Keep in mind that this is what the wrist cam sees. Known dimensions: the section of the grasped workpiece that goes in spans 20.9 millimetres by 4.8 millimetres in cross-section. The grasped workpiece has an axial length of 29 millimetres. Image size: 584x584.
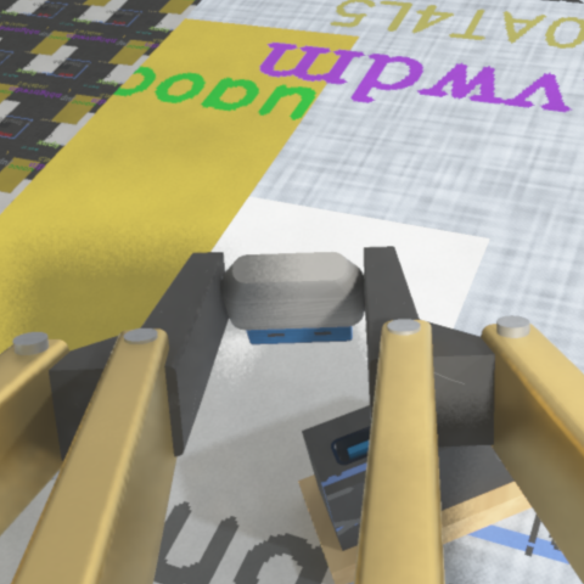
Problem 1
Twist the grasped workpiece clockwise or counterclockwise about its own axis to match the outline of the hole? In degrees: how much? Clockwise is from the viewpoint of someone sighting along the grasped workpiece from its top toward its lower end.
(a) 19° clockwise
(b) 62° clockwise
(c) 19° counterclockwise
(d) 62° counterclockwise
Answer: c
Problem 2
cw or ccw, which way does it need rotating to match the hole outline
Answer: ccw
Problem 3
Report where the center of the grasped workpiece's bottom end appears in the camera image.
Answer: [301, 332]
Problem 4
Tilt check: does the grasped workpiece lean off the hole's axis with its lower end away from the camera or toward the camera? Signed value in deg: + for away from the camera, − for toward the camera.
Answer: 18
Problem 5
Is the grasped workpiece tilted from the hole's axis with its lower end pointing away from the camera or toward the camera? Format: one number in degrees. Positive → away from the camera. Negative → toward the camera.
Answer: 18
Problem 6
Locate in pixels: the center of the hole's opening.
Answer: [386, 434]
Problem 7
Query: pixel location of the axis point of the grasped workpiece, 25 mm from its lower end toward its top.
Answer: [291, 276]
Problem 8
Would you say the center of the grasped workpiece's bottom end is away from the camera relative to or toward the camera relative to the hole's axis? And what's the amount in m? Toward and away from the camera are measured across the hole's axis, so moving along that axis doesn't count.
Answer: away, 0.0168 m
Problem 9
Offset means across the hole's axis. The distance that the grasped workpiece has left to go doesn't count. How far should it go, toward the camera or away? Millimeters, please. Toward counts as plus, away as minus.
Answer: +16.8 mm
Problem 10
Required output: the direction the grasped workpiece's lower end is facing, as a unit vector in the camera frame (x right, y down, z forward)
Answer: [0.00, 0.48, 0.88]
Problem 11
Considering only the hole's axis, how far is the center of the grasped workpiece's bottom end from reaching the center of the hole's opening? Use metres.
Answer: 0.0171 m
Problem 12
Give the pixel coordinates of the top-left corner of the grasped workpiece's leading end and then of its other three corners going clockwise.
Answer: [249, 323], [352, 320], [352, 341], [249, 345]
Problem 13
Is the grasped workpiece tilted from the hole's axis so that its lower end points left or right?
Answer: left
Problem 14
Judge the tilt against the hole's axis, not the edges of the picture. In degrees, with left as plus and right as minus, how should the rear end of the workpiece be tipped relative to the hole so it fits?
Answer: +3°
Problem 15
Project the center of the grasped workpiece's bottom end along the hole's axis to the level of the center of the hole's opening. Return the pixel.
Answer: [314, 384]
